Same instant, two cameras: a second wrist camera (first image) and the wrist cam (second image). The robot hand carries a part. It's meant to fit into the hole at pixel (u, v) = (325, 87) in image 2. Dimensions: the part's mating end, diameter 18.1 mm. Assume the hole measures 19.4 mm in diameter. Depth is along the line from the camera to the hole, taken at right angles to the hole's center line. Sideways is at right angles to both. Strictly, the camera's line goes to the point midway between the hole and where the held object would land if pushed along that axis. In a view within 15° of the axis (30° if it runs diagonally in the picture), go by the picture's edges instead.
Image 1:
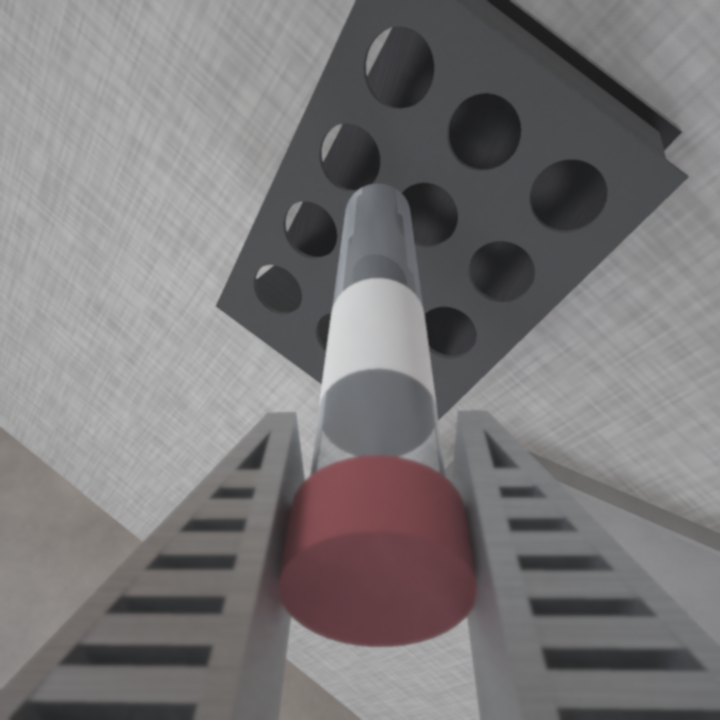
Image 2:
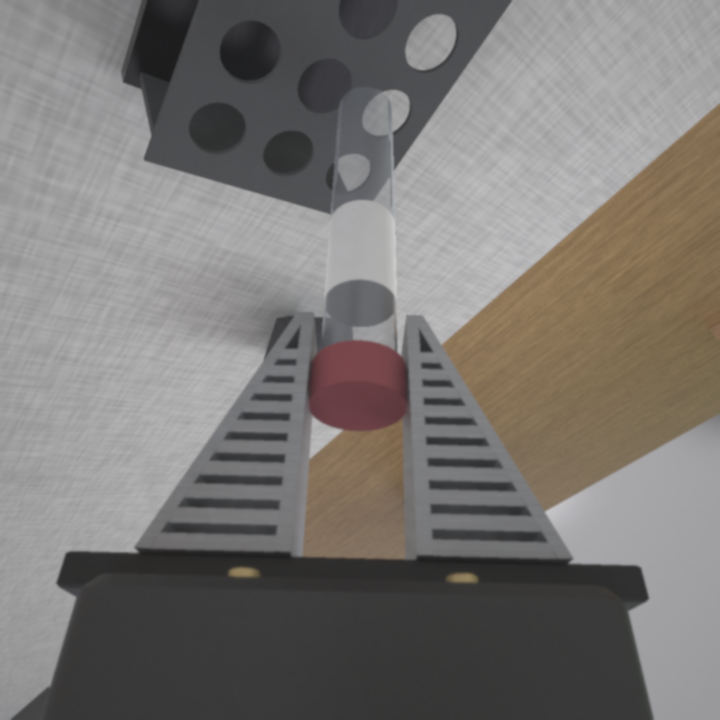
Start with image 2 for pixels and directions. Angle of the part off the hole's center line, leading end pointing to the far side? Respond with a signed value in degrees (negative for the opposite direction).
10
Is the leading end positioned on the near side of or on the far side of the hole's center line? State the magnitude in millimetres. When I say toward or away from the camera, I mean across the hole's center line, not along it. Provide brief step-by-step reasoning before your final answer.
Image 2: leading end at [365, 110], hole at [325, 87]
Image 1: leading end at [377, 214], hole at [425, 215]
Let g be the gap along the axis, d the offset away from image 2's camera, and s the offset to the right in image 2
s ≈ 8.0 mm
In image 2 it looks 12.7 mm out along the axis: 0.56 g + 0.83 d - 0.03 s = 12.7
In image 1 it looks 8.3 mm out along the axis: 0.4 g - 0.41 d + 0.82 s = 8.3
Solving: g = 12.0 mm, d = 7.5 mm
Answer: far side, 7.5 mm
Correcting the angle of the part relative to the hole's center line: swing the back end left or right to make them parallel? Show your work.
Leading end at [365, 110]
50 mm back along its center line: [362, 208]
If it were straight, that would be at [420, 207]
The difference has a component of 50.7 px left
At about 3.51 px/mm, that's 50.7 / 3.51 = 14.4 mm
Its back end leans asin(14.4 / 50) = 17° that way, so its leading end points right
Answer: right
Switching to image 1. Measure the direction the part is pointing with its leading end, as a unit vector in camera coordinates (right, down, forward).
[0.03, -0.57, 0.82]
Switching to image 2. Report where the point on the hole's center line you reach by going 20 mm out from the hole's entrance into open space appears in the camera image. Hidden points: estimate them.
[342, 120]
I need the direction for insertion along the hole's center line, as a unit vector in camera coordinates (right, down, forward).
[-0.32, -0.80, 0.52]
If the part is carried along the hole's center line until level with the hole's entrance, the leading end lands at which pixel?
[354, 91]
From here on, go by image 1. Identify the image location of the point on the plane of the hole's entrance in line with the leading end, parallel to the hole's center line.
[391, 201]
